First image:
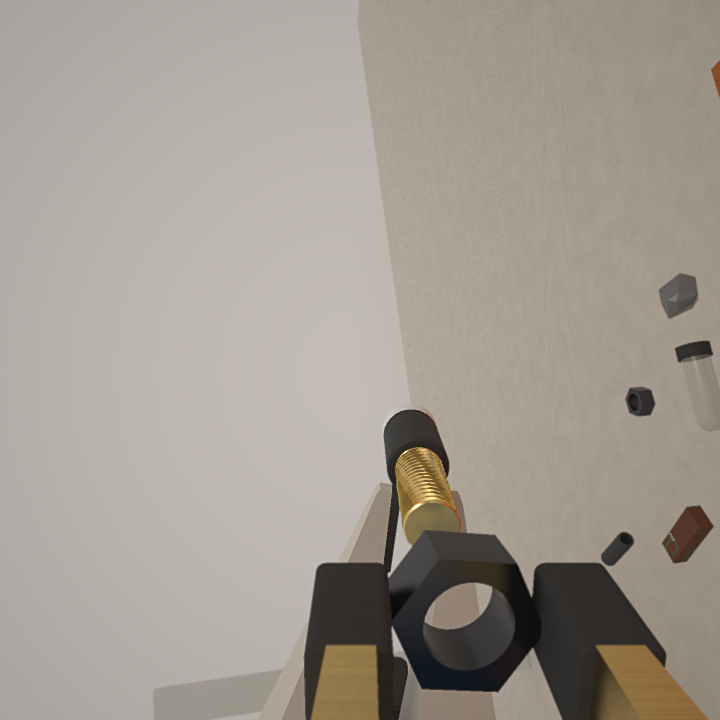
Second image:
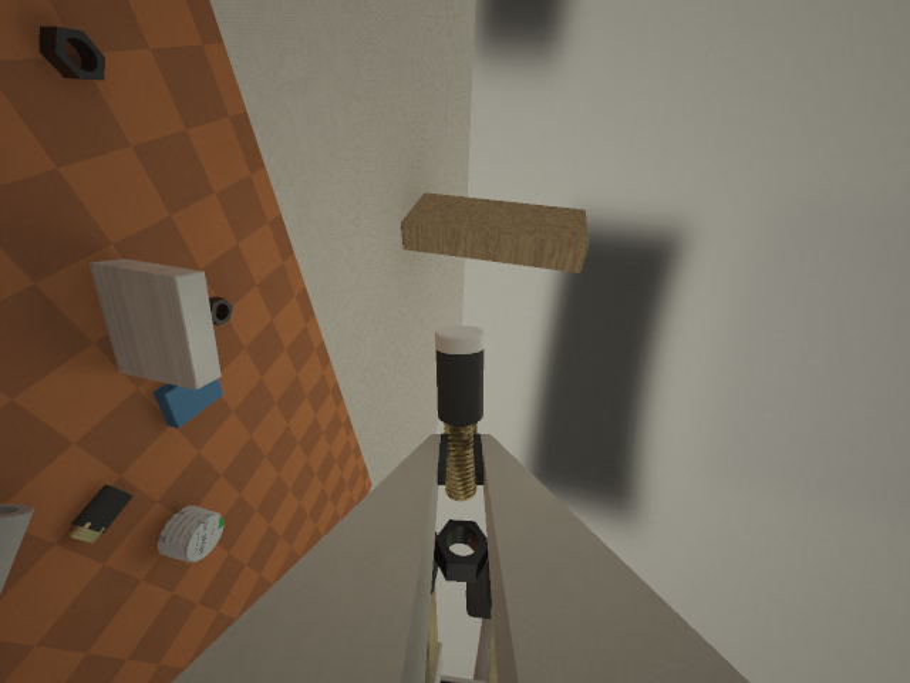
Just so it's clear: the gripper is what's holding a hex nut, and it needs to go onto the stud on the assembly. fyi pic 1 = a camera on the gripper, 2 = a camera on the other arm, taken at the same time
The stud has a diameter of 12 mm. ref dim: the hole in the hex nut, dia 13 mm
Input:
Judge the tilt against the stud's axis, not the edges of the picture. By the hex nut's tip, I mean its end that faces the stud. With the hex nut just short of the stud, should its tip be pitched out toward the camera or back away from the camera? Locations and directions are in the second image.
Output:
Back away from the camera

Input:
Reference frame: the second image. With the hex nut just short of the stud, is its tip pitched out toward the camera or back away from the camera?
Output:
Out toward the camera

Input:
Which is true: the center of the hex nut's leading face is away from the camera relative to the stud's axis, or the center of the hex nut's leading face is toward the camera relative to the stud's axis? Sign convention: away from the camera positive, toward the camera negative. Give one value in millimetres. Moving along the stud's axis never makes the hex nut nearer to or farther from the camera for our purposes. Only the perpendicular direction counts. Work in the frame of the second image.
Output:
3.0

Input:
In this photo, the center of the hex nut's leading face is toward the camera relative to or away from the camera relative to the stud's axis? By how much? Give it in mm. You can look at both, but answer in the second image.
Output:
away, 3.0 mm

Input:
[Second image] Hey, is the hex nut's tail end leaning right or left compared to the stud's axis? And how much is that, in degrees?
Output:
left, 5 deg

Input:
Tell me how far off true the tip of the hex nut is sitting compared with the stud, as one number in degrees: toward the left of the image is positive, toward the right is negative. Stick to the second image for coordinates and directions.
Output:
-5°
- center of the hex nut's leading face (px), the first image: [451, 590]
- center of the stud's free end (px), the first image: [432, 527]
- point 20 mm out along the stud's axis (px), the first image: [445, 586]
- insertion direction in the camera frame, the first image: [0.00, -0.23, 0.97]
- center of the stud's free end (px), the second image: [461, 490]
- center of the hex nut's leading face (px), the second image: [462, 540]
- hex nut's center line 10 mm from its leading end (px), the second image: [460, 557]
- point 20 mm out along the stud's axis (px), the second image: [461, 534]
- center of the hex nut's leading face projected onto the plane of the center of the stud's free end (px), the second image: [461, 485]
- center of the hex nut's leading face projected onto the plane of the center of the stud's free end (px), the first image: [432, 514]
